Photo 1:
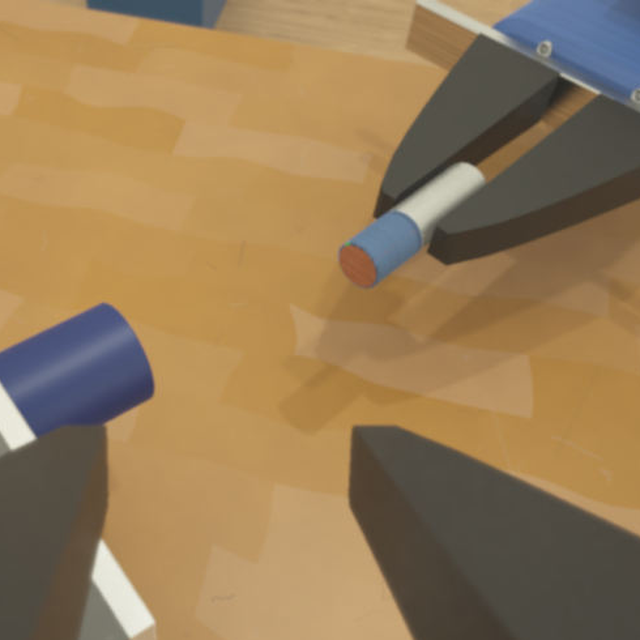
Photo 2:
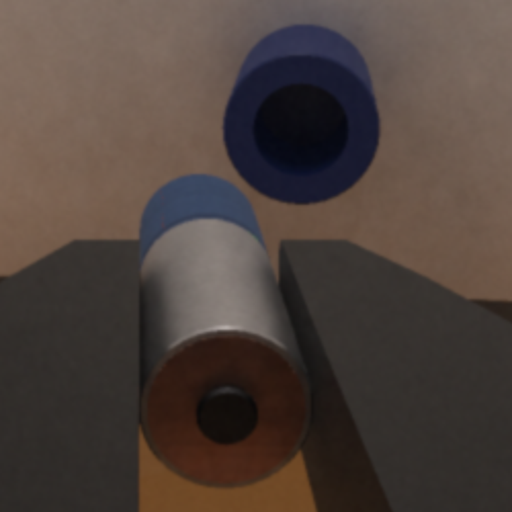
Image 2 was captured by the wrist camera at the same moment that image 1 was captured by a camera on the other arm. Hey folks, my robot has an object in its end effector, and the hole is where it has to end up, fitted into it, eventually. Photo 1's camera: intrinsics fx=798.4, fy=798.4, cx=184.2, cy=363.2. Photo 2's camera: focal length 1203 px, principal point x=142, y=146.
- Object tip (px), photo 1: x=357, y=266
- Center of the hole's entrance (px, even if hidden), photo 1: x=126, y=350
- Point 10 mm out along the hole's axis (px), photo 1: x=159, y=334
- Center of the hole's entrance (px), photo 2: x=300, y=130
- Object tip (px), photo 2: x=198, y=230
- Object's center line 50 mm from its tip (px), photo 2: x=226, y=410
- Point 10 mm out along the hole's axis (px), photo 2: x=299, y=143
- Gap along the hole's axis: 66.9 mm
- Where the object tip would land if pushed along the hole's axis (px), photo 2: x=236, y=116
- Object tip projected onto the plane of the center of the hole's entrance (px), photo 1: x=150, y=375

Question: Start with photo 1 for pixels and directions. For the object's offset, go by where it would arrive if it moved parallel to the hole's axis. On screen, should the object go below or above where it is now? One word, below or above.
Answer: above

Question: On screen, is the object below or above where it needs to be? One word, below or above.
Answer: below

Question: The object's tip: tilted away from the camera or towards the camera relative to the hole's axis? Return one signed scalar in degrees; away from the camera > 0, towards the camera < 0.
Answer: -4

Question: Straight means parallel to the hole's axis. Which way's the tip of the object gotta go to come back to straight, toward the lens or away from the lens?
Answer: Away

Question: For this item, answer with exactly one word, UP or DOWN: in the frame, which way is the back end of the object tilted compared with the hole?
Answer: UP

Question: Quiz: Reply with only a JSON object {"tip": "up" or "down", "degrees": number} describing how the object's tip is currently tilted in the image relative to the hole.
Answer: {"tip": "down", "degrees": 7}

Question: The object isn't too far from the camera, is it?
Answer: No, it isn't.
